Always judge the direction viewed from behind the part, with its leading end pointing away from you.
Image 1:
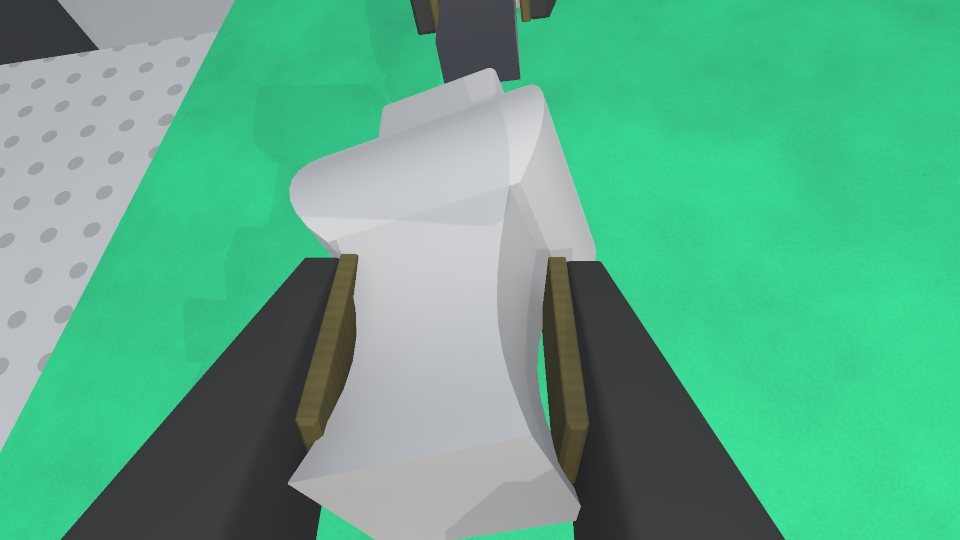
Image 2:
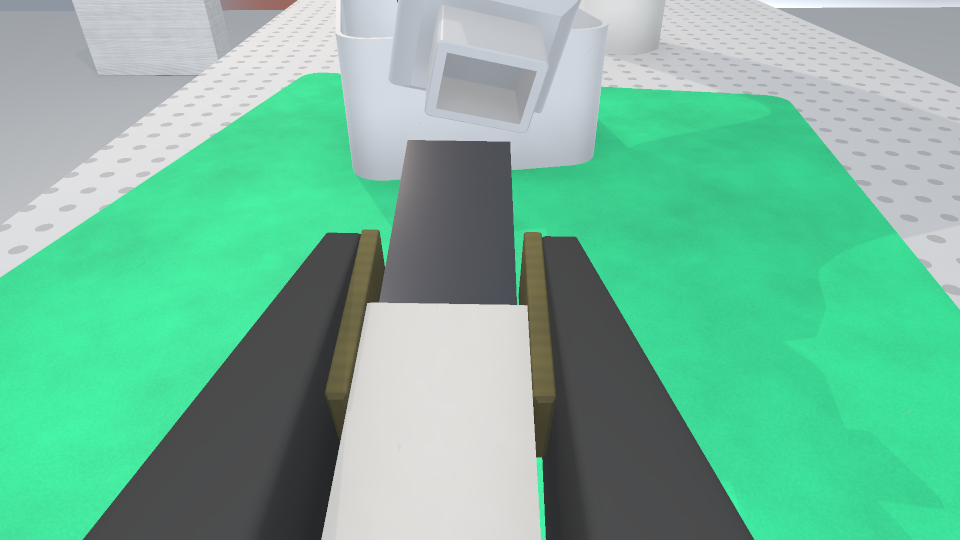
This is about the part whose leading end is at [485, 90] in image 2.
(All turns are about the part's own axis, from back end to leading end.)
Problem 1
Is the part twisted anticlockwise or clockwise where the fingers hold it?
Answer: anticlockwise
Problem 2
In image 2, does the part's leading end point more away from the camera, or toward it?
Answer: toward
